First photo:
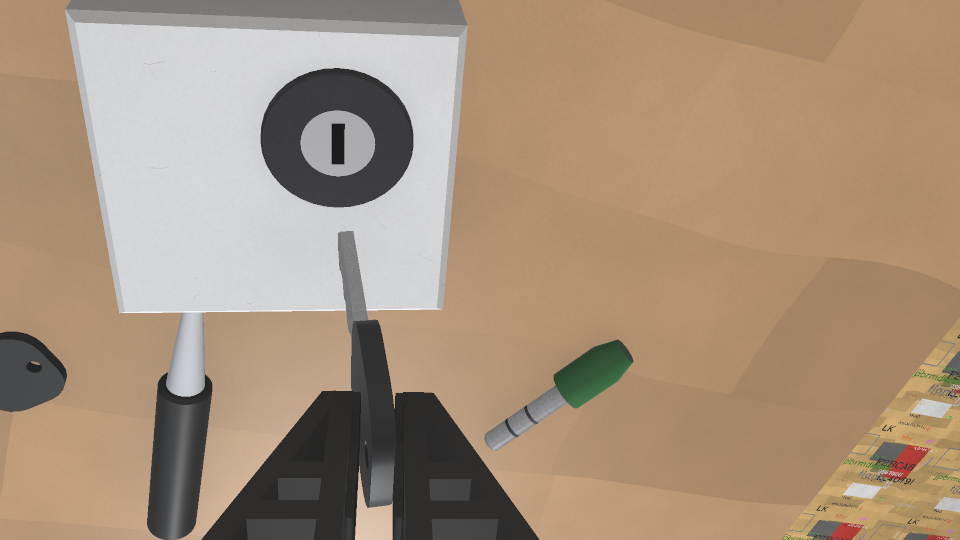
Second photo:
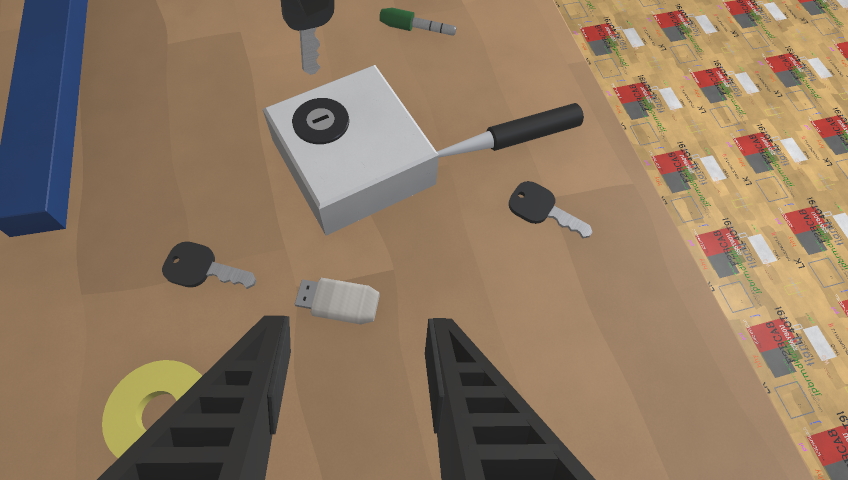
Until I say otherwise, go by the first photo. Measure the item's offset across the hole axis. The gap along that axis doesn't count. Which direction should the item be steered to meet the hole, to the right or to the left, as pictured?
It should be steered to the left.
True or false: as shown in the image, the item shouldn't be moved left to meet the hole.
False
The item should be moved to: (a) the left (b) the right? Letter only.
a
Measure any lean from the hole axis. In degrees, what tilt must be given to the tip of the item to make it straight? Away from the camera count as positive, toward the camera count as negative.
+8.5°
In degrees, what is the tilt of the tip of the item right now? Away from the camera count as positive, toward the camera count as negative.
-8.5°
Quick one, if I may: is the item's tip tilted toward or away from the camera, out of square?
Toward
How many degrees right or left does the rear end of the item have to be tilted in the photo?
5.0° left.
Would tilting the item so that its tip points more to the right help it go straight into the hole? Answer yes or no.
yes
